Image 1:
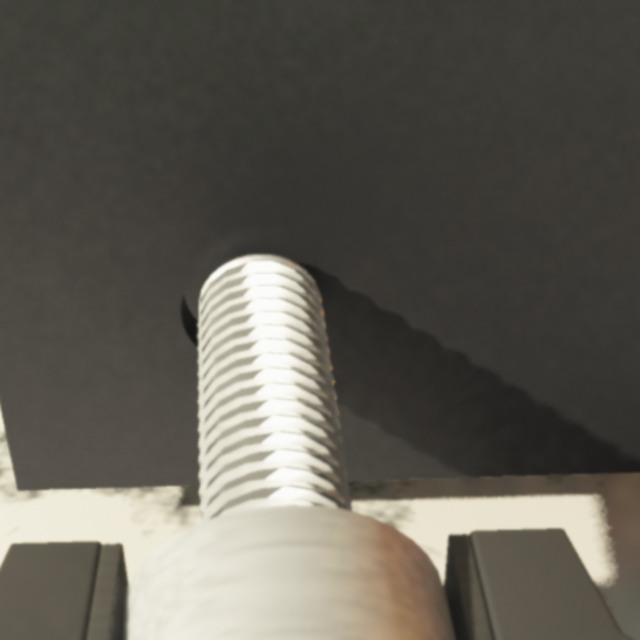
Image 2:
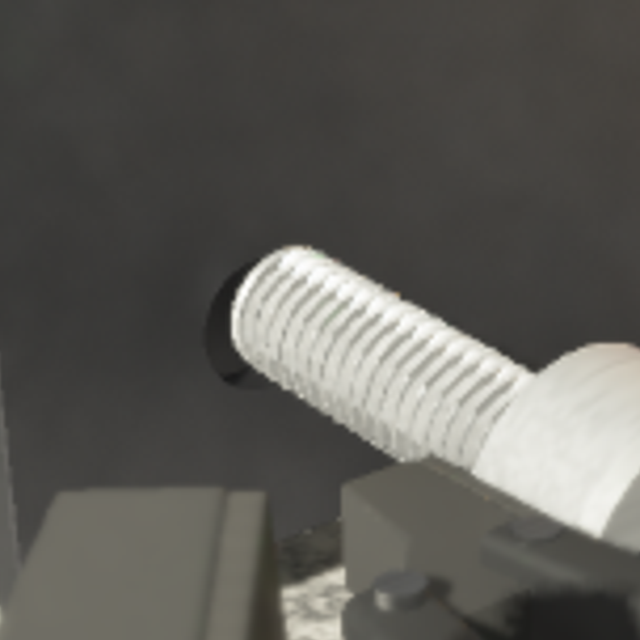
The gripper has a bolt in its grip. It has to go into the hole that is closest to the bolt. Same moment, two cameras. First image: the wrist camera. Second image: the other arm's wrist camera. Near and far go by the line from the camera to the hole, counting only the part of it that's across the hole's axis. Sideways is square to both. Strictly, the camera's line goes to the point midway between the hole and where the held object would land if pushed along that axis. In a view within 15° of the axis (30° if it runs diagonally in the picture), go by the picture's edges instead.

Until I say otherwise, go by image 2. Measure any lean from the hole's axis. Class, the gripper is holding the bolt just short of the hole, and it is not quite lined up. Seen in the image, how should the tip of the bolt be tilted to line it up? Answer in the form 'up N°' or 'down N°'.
down 4.4°
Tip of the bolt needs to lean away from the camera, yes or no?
Yes
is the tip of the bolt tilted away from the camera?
no
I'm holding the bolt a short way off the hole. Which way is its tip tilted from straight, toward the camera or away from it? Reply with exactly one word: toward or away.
toward
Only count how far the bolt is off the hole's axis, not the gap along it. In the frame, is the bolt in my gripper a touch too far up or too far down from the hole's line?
up
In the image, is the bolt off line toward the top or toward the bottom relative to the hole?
Toward the top
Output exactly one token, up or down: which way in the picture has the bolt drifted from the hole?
up
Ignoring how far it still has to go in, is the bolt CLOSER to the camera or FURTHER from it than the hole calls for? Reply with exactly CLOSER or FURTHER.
FURTHER
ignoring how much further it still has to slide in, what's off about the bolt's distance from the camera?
it's too far
